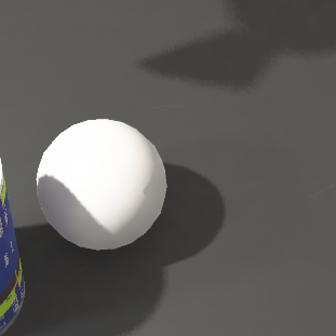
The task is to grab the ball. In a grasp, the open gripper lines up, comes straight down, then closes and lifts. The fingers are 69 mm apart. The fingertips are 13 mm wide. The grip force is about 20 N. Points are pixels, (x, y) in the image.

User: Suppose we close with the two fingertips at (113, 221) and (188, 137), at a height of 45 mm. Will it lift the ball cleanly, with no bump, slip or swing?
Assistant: No
